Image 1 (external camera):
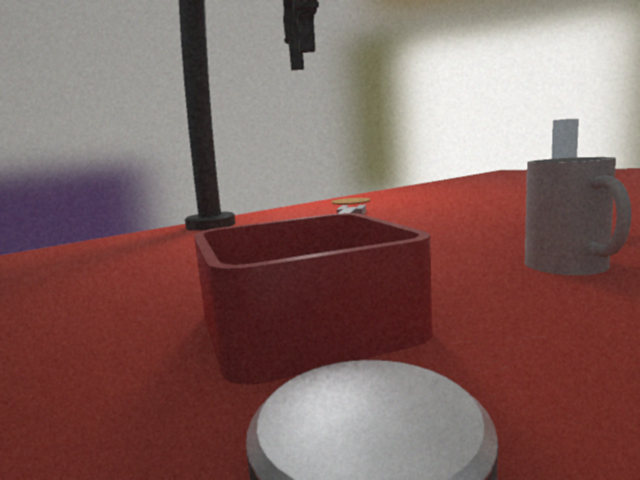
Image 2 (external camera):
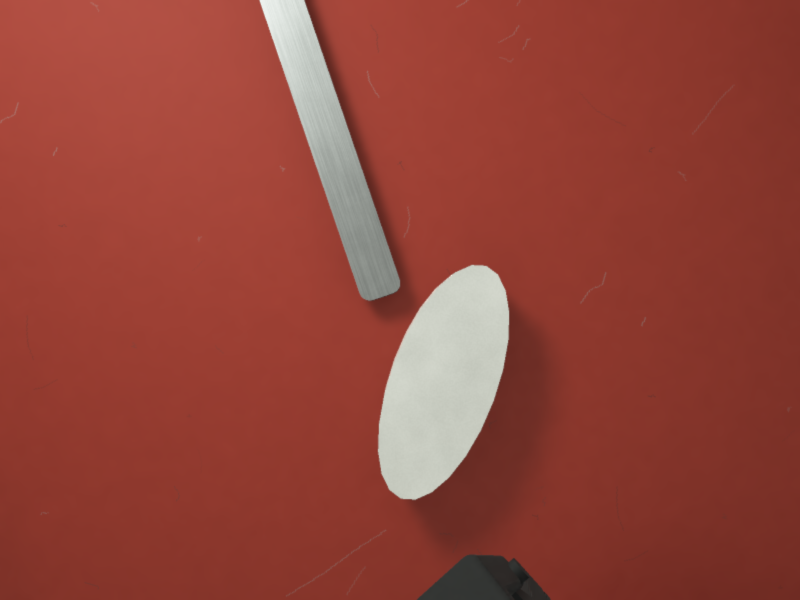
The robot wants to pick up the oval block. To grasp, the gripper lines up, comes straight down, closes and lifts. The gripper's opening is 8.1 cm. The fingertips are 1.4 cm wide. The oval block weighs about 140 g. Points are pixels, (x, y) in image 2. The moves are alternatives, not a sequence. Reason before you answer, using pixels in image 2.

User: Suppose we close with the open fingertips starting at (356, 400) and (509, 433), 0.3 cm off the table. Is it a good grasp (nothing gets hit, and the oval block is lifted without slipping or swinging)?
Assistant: Way in: clear.
The fingers overlap it by 2.9 cm from their tips.
Width at the pads: 4.8 cm
Once gripped, the pads press on it about 5° from head-on.
Weight: about 140 g
Center of mass: (441, 378), 2.1 cm horizontally from the middle of where it's gripped
The pads can hold that.
Answer: Yes

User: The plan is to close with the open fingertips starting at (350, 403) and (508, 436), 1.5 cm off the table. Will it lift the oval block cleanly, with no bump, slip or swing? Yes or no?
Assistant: Way in: clear.
The fingers overlap it by 1.7 cm from their tips.
Width at the pads: 4.9 cm
Once gripped, the pads press on it about 5° from head-on.
Weight: about 140 g
Center of mass: (441, 378), 2.1 cm horizontally from the middle of where it's gripped
The pads can hold that.
Answer: Yes

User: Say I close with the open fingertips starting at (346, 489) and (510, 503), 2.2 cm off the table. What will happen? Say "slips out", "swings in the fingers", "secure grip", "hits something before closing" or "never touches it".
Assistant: Way in: clear.
The fingers overlap it by 1.0 cm from their tips.
They meet a corner or a slope.
That's too steep for friction to hold.
Answer: slips out

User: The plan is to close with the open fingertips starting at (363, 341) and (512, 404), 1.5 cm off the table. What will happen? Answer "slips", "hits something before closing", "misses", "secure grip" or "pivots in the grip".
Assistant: Way in: clear.
The fingers overlap it by 1.7 cm from their tips.
Width at the pads: 5.0 cm
Once gripped, the pads press on it head-on.
Weight: about 140 g
Center of mass: (441, 378), 0.2 cm horizontally from the middle of where it's gripped
The pads can hold that.
Answer: secure grip

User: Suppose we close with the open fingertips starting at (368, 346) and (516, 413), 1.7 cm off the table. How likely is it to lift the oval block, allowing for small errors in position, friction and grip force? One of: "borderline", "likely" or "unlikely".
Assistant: Way in: clear.
The fingers overlap it by 1.5 cm from their tips.
Width at the pads: 5.0 cm
Once gripped, the pads press on it head-on.
Weight: about 140 g
Center of mass: (441, 378), 0.0 cm horizontally from the middle of where it's gripped
The pads can hold that.
Answer: likely

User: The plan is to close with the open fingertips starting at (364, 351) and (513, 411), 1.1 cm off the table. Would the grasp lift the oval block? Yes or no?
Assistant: Way in: clear.
The fingers overlap it by 2.1 cm from their tips.
Width at the pads: 5.0 cm
Once gripped, the pads press on it head-on.
Weight: about 140 g
Center of mass: (441, 378), 0.2 cm horizontally from the middle of where it's gripped
The pads can hold that.
Answer: Yes
